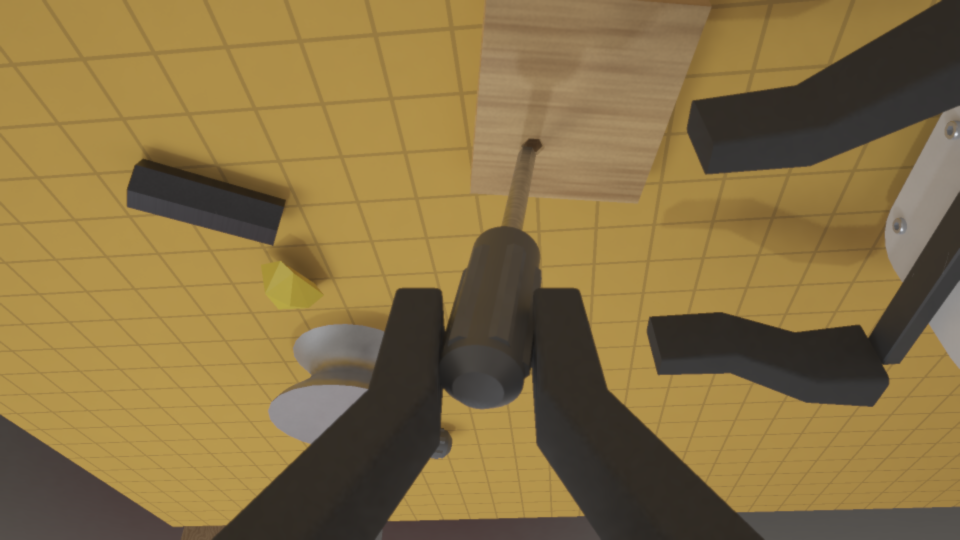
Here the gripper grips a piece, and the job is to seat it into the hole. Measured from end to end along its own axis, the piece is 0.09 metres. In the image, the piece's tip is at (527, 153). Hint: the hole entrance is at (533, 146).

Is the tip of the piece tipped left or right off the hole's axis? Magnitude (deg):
Right, 6°

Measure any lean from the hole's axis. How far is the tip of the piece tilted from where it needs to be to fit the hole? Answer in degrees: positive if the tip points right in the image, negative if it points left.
+6°
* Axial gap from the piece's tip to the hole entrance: 0.8 mm

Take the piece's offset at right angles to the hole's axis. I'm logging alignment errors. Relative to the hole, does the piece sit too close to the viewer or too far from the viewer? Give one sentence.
It sits too far from the viewer.

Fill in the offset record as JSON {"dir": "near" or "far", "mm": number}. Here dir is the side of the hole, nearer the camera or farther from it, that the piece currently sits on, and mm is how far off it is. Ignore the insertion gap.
{"dir": "far", "mm": 1.6}
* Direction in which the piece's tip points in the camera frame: [0.14, -0.58, 0.80]

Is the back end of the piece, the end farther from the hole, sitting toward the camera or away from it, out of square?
Toward the camera

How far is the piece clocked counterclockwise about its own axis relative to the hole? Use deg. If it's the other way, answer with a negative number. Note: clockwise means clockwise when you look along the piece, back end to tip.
5
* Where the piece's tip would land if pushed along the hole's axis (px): (527, 151)

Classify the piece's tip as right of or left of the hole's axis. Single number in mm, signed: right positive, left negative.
-1.7

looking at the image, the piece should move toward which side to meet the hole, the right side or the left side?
the right side
